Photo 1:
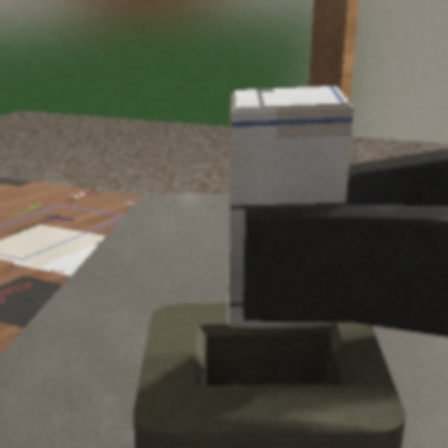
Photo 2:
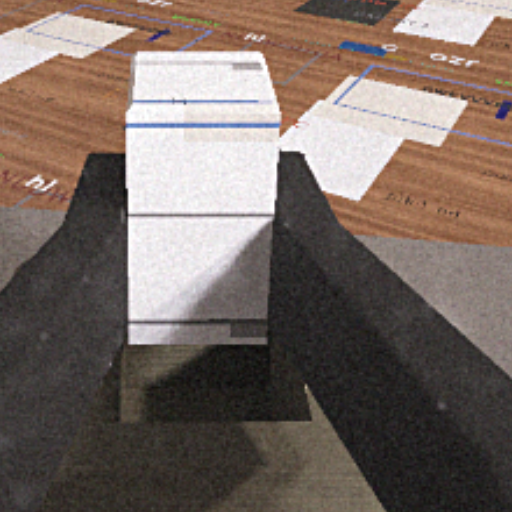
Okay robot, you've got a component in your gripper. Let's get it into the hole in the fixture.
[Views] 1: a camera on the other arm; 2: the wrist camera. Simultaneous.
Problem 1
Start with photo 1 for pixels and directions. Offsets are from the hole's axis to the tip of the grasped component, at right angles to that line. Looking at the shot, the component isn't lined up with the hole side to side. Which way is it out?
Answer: Right

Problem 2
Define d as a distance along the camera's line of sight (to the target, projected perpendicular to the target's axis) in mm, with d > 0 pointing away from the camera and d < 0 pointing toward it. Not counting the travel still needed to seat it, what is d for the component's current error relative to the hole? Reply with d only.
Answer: -1

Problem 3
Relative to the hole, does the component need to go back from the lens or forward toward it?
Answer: Back from the lens, 1 mm.

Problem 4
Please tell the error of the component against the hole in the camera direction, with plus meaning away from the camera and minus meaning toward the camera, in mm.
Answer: -1 mm
